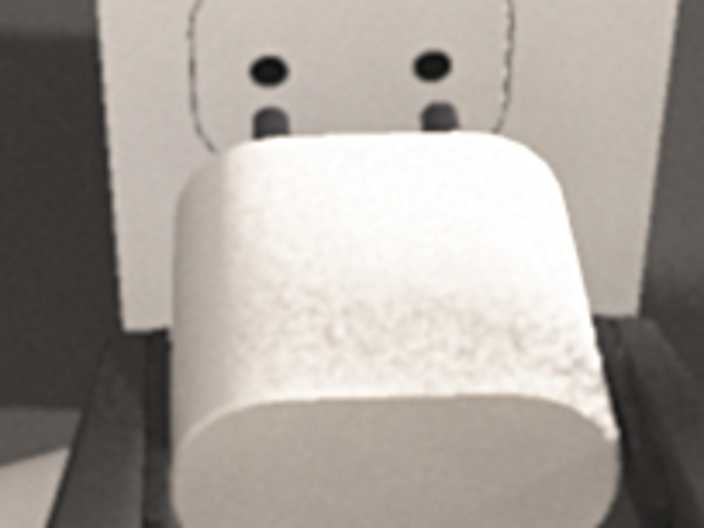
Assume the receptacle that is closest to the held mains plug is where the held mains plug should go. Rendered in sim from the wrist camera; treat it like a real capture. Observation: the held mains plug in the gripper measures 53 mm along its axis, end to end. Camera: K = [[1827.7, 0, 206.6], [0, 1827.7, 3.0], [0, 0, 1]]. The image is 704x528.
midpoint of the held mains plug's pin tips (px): [354, 115]
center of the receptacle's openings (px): [350, 69]
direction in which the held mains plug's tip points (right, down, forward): [0.00, -0.58, 0.82]
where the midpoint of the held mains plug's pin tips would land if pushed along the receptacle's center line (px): [349, 77]
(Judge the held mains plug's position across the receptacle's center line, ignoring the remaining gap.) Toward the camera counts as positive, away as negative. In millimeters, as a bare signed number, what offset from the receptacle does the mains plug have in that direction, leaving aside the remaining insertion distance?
-1
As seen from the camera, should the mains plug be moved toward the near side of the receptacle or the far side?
near
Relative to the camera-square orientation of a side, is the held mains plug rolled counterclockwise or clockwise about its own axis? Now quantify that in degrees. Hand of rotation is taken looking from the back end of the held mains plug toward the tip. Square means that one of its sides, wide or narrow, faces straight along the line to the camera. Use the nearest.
6 deg clockwise
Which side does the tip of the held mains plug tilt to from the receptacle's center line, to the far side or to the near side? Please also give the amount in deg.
2 deg to the near side
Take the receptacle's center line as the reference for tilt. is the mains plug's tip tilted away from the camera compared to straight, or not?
no
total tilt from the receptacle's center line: 2 deg
